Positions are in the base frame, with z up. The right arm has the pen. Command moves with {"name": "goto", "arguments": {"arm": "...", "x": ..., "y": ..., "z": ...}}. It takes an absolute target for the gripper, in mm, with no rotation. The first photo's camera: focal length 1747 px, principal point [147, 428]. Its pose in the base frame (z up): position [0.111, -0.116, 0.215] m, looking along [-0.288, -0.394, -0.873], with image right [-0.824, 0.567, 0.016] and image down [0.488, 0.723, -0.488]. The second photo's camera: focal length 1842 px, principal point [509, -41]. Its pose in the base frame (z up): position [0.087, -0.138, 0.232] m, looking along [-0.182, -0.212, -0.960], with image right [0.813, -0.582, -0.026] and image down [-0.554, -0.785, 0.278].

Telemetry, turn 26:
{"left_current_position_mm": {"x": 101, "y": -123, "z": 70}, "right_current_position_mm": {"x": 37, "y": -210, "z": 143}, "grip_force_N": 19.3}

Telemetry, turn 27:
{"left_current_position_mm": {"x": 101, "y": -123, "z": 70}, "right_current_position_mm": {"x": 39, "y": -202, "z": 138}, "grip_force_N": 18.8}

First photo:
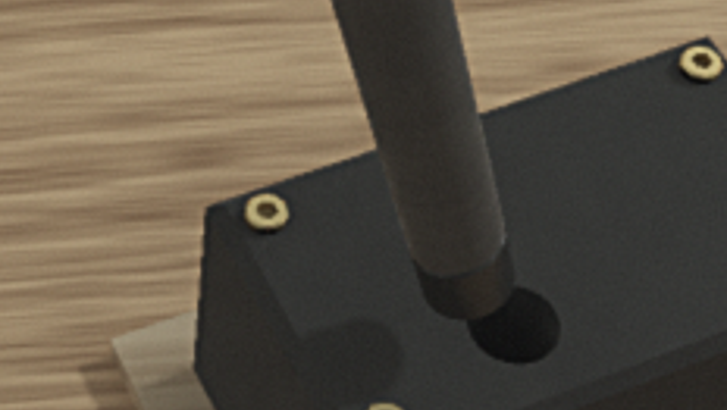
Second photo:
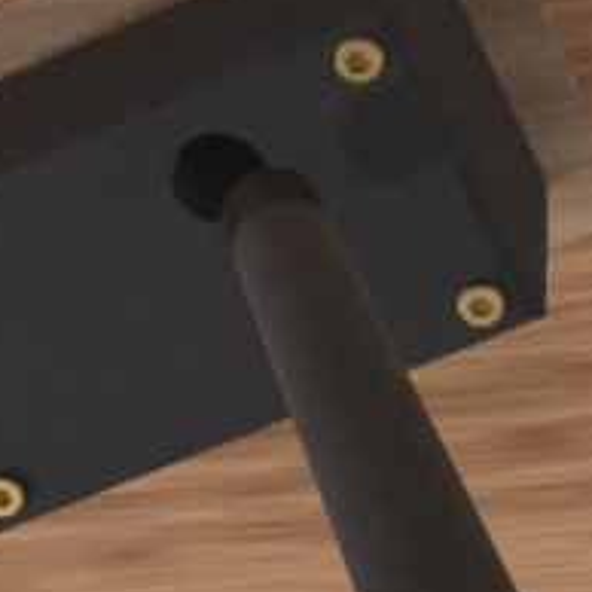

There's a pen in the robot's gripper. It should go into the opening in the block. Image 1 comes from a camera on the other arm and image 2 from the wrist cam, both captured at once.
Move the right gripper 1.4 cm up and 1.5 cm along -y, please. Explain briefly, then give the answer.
Now at {"x": 39, "y": -202, "z": 138}
Move by {"x": 0, "y": -15, "z": 14}
x: 39 + 0 = 39
y: -202 - 15 = -217
z: 138 + 14 = 152
Answer: {"name": "goto", "arguments": {"arm": "right", "x": 39, "y": -217, "z": 152}}
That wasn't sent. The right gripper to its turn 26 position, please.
{"name": "goto", "arguments": {"arm": "right", "x": 37, "y": -210, "z": 143}}
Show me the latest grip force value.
18.8 N
